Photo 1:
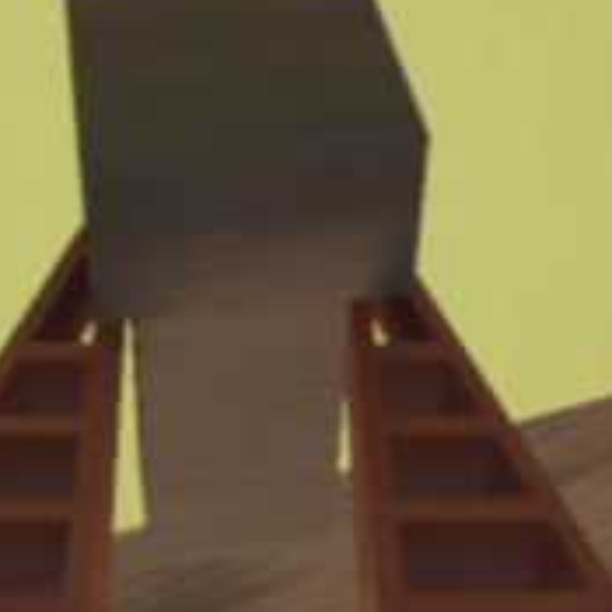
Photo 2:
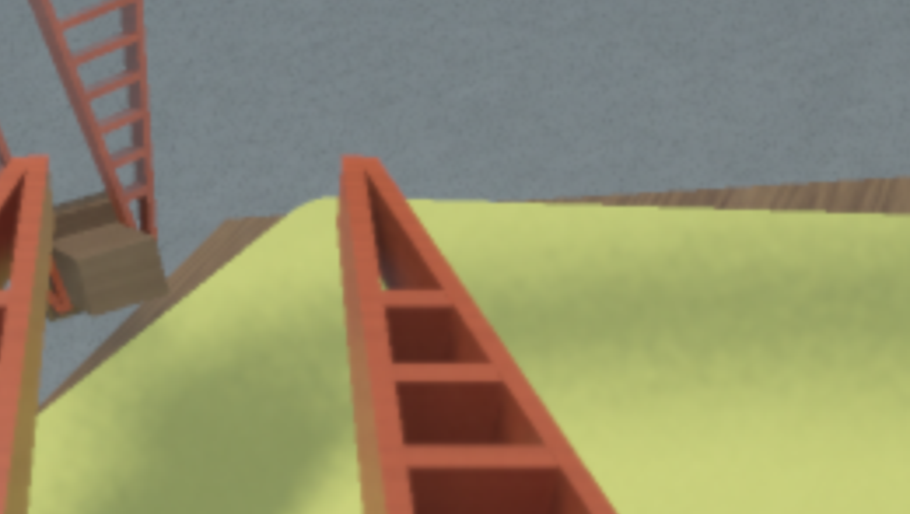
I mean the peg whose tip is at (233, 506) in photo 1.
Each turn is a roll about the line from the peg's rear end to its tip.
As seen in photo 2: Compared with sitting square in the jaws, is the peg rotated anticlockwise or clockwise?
clockwise
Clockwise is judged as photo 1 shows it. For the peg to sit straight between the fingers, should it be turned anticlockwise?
no
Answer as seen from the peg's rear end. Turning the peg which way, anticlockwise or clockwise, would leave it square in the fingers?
clockwise
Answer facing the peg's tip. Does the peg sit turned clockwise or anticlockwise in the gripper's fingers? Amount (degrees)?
clockwise, 8°
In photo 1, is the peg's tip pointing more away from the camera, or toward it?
away
